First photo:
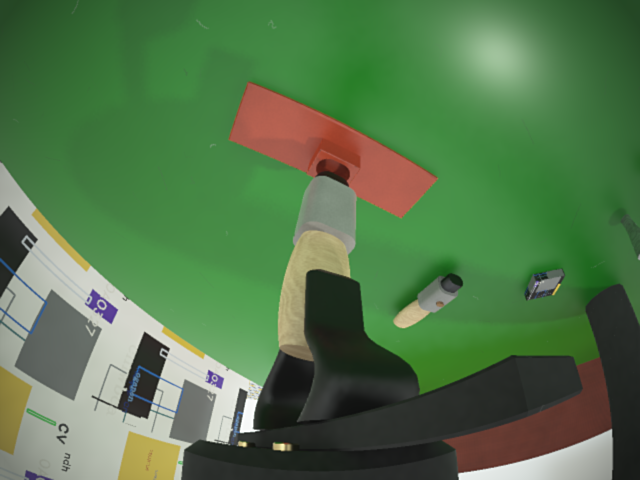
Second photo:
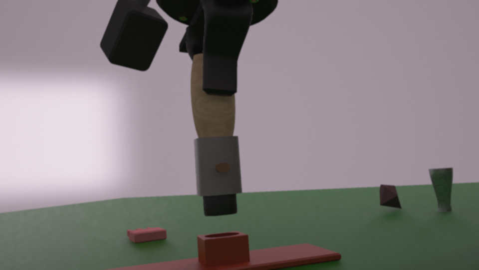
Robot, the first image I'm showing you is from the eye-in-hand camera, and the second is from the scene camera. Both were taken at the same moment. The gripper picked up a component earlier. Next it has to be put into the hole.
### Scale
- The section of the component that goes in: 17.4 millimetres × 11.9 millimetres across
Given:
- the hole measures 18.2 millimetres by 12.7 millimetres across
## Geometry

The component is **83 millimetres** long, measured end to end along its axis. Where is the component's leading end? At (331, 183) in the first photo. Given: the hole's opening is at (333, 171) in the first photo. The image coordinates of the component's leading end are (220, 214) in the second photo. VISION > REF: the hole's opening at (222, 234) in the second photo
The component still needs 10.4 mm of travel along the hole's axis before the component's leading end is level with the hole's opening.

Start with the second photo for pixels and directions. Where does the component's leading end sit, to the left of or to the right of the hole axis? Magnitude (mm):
0.0 mm
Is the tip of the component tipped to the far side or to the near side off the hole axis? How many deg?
0°
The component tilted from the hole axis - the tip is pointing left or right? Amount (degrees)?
0°
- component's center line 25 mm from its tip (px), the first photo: (327, 217)
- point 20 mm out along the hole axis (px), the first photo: (330, 195)
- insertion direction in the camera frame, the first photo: [0.10, -0.72, 0.68]
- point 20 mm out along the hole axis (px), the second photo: (219, 195)
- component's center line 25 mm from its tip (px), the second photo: (217, 165)
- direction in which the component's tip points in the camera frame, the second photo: [0.07, 0.99, -0.09]
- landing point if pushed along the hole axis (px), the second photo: (222, 234)
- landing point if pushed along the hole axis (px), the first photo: (333, 171)
